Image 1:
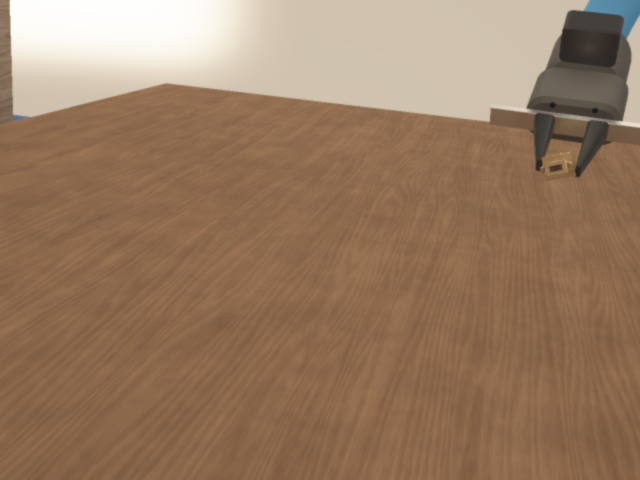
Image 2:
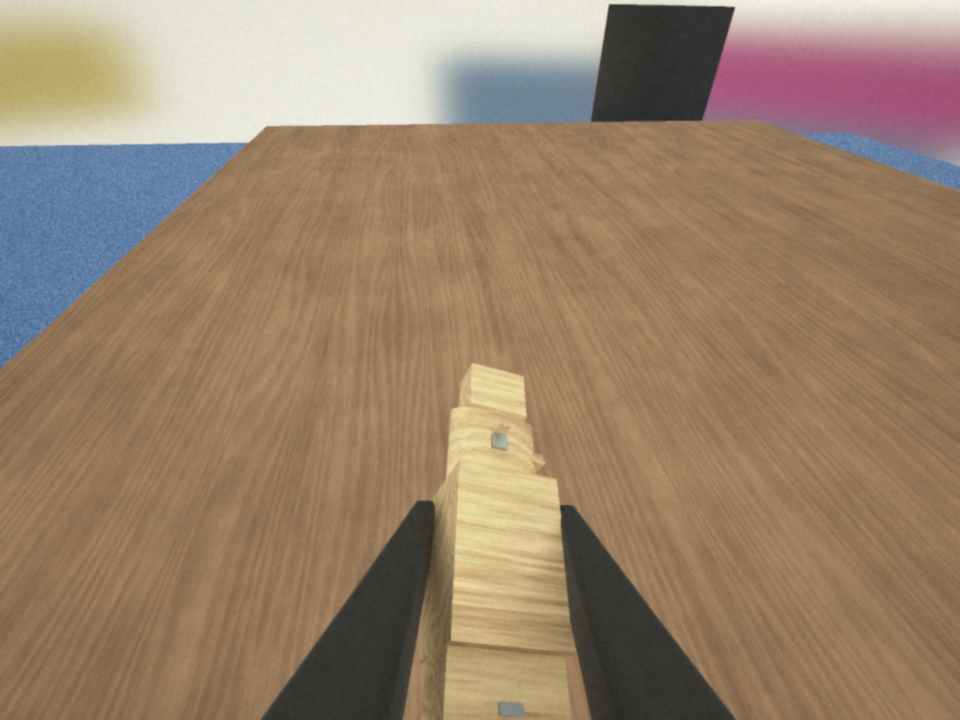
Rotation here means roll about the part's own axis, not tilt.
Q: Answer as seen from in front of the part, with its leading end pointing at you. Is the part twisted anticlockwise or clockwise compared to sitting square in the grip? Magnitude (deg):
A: Anticlockwise, 20°
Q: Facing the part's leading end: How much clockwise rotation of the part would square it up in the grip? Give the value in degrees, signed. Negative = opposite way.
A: 20
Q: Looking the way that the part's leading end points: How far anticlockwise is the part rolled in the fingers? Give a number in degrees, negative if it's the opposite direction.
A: -20
